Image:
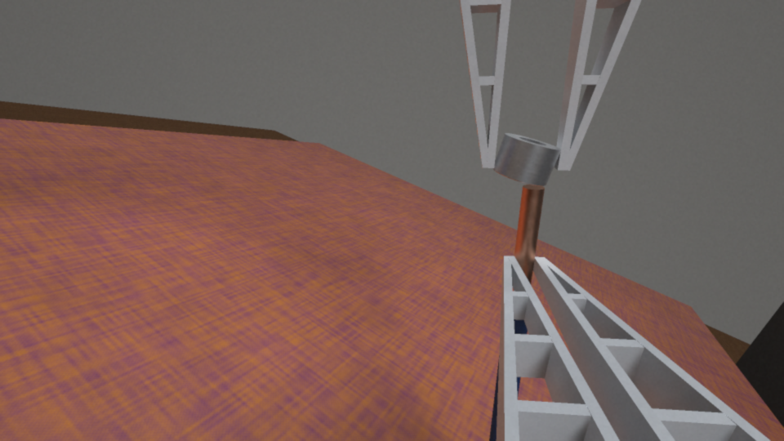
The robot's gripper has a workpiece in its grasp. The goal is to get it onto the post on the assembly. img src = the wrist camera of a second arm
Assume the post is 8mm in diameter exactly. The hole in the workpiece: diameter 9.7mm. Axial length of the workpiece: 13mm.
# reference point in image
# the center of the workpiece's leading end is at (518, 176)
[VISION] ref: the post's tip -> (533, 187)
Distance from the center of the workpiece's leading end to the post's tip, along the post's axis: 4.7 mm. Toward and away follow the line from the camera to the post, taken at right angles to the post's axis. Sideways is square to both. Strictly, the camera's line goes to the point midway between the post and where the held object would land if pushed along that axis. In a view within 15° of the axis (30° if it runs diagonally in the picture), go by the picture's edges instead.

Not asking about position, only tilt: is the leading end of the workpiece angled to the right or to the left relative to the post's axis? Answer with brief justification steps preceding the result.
Leading end at (518, 176)
10 mm back along its center line: (529, 150)
If it were straight, that would be at (522, 148)
The difference has a component of 7.1 px to the right
At about 2.95 px/mm, that's 7.1 / 2.95 = 2.4 mm
Its rear end leans asin(2.4 / 10) = 14° that way, so its leading end points to the left
Answer: Left
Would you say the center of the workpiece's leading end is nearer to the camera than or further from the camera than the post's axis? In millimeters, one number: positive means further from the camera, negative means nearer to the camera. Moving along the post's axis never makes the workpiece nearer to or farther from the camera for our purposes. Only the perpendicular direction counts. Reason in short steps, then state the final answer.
Leading end at (518, 176), post at (533, 187)
Gap along the axis ≈ 4.7 mm
Pushed straight on, it lands at (517, 188)
Its miss has a component of 3.0 px nearer to the camera
Scale that way ≈ 0.63 px/mm
Offset = 3.0 / 0.63 = 4.8 mm
Answer: -4.8
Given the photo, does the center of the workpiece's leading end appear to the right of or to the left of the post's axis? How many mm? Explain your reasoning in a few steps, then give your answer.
Leading end at (518, 176), post at (533, 187)
Gap along the axis ≈ 4.7 mm
Pushed straight on, it lands at (517, 188)
Its miss has a component of 15.9 px to the left
Scale that way ≈ 2.82 px/mm
Offset = 15.9 / 2.82 = 5.6 mm
Answer: Left, 5.6 mm
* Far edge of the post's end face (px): (533, 184)
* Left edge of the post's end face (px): (522, 186)
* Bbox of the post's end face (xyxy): [522, 184, 544, 189]
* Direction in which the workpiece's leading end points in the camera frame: [-0.23, 0.89, 0.38]
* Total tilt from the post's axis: 14°
